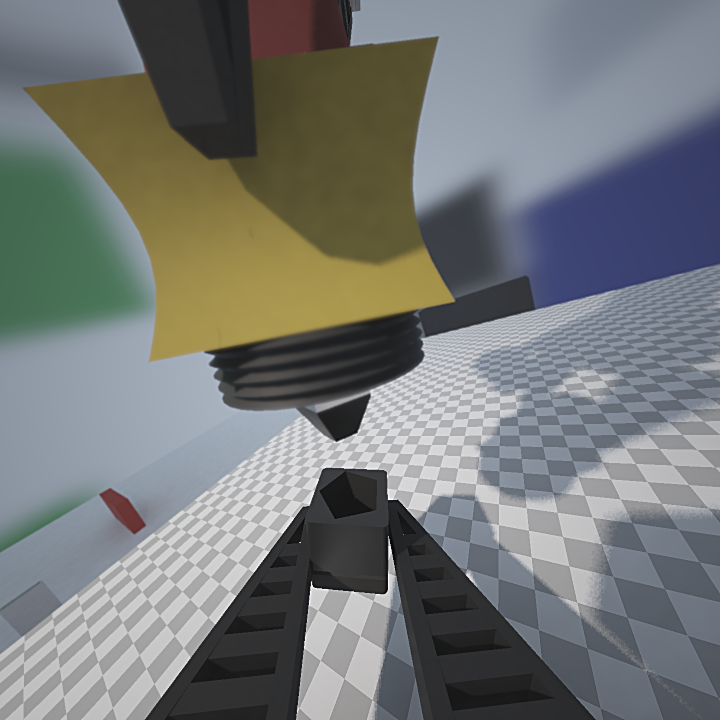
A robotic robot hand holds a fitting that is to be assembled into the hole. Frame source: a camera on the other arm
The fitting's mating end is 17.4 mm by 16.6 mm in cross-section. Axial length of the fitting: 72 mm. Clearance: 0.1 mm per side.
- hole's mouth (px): [350, 492]
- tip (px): [341, 430]
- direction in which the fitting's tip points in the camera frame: [0.18, 0.94, 0.29]
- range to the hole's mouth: 7.7 cm
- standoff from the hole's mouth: 25 mm
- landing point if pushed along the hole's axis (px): [346, 521]

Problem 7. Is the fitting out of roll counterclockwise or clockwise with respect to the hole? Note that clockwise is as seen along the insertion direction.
counterclockwise

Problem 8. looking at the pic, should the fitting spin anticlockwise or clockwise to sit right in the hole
clockwise

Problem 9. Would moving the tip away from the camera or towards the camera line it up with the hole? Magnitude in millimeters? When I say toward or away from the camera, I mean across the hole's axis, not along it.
away, 9 mm

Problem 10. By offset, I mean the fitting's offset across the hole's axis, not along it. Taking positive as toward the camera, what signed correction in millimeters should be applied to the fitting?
-9 mm

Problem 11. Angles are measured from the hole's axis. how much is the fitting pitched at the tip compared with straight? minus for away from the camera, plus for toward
-1.7°

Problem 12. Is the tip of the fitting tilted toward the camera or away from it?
away

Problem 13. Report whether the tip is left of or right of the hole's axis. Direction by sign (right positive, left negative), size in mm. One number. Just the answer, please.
-2

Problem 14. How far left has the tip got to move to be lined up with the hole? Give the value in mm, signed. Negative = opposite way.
-2

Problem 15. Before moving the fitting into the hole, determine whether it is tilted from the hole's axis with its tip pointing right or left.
right

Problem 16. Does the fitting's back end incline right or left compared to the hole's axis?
left
